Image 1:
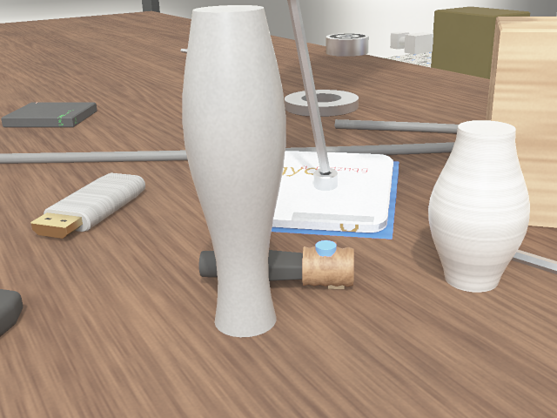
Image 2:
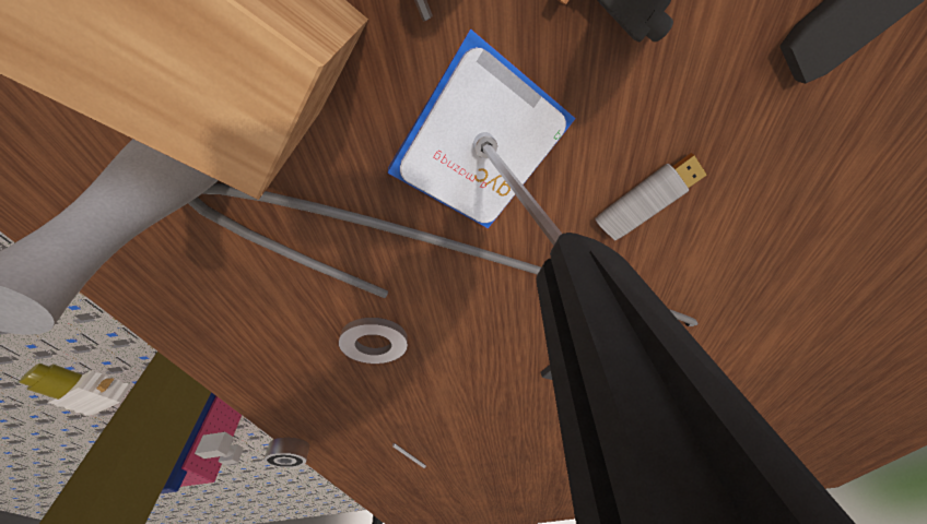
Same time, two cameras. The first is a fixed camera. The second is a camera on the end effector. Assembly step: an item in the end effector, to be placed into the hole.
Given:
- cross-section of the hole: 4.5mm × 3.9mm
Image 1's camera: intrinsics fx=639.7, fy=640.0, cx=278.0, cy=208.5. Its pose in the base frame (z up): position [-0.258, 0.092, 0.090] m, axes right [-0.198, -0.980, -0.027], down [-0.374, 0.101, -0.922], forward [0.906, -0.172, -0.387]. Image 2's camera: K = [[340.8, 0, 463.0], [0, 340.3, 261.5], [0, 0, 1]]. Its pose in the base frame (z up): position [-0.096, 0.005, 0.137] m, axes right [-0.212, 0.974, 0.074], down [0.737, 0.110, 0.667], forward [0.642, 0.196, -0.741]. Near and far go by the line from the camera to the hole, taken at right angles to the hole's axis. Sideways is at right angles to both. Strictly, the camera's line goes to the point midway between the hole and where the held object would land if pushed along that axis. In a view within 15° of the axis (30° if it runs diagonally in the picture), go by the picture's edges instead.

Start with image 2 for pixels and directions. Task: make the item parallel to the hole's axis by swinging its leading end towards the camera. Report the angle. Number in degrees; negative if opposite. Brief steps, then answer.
If it were straight, the item would be seen about 22° from end-on
It's seen about 30° from end-on
Its rear end leans 30 - 22 = 8° farther from the camera, so its leading end points closer to the camera
Answer: -8
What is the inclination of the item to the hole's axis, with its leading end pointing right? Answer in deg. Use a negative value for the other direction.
-3
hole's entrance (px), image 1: (325, 172)
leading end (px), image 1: (325, 171)
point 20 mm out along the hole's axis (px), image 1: (324, 120)
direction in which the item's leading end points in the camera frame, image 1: [0.20, 0.87, 0.45]
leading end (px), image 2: (486, 148)
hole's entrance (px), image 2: (486, 147)
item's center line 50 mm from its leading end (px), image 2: (544, 222)
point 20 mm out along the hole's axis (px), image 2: (498, 167)
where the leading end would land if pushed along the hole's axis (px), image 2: (486, 147)
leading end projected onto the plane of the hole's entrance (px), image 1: (325, 172)
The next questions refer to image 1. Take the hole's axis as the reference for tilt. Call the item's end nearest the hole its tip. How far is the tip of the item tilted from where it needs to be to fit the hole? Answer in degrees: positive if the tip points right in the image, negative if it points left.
+9°
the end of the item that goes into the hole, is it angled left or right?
right
